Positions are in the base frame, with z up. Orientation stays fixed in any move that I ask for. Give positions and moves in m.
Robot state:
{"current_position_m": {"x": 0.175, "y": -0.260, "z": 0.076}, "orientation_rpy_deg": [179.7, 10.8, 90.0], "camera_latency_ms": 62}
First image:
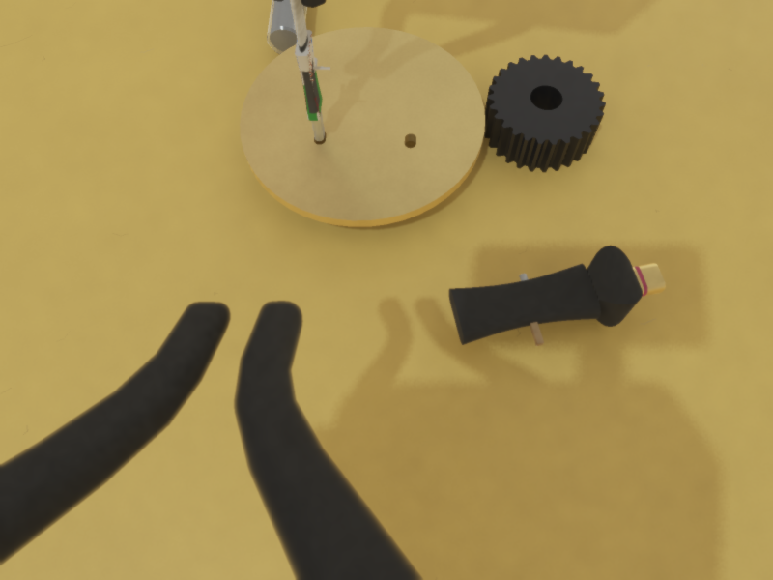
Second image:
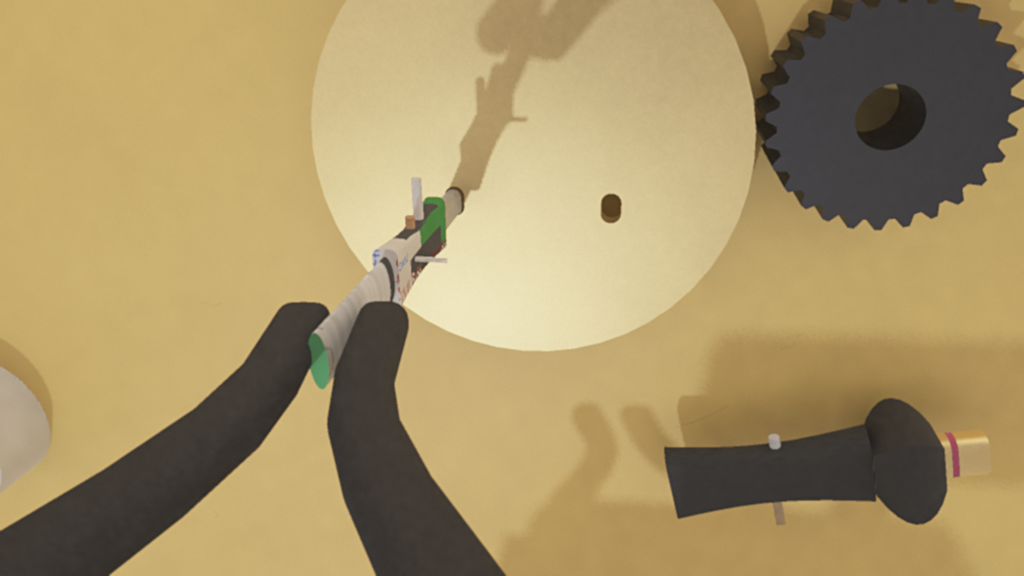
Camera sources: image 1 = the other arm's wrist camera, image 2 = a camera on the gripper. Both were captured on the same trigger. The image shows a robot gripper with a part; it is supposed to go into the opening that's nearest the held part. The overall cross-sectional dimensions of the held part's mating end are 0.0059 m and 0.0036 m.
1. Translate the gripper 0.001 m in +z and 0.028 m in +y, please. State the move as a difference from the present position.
{"x": 0.000, "y": 0.028, "z": 0.001}
